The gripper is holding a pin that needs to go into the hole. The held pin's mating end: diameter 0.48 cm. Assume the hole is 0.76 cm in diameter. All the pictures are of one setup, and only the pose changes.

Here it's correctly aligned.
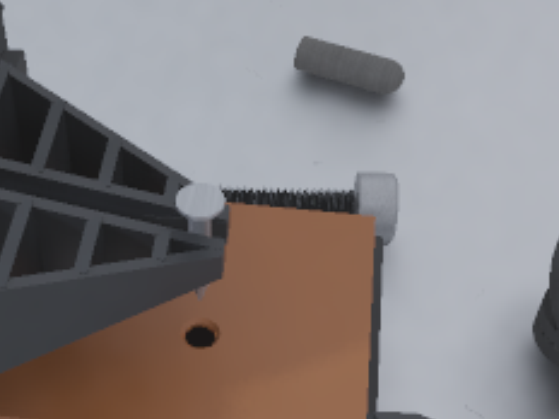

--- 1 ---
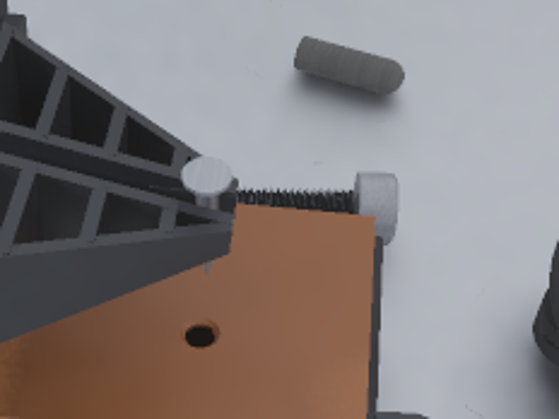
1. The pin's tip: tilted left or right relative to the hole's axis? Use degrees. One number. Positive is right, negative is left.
0

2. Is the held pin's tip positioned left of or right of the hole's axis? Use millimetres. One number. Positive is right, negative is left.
1.6

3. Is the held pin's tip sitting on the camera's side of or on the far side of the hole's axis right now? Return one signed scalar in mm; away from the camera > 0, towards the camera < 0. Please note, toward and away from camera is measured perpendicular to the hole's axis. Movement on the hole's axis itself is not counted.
1.3
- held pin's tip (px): [207, 274]
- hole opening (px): [200, 333]
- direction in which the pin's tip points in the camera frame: [0.05, 0.60, 0.80]

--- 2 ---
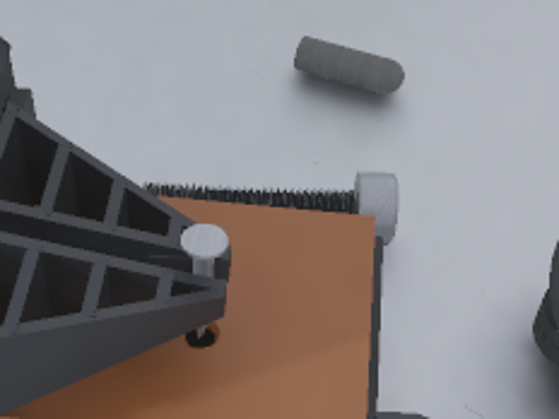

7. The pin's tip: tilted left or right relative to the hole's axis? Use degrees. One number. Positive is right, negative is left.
-2

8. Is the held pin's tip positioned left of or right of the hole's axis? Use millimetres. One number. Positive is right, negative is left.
-0.1

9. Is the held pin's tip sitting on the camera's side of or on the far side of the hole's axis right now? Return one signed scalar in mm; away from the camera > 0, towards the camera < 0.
-1.9
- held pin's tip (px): [199, 336]
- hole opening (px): [200, 333]
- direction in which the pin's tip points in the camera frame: [0.01, 0.67, 0.74]

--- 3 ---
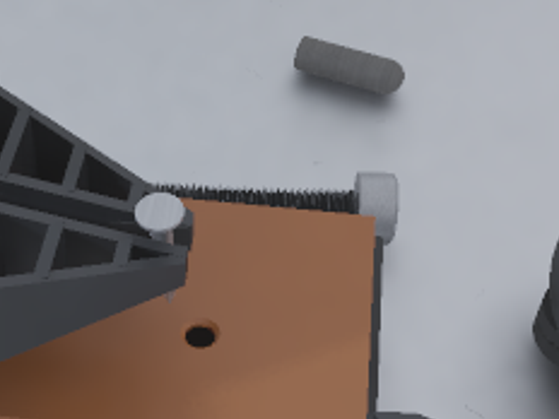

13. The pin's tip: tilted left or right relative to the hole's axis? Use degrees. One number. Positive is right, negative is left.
3

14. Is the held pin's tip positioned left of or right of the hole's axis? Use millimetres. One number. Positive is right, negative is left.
-7.2

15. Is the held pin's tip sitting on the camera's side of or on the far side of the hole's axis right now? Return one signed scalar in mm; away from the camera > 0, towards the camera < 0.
0.2
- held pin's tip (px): [169, 301]
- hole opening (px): [200, 333]
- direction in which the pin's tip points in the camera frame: [0.09, 0.58, 0.81]
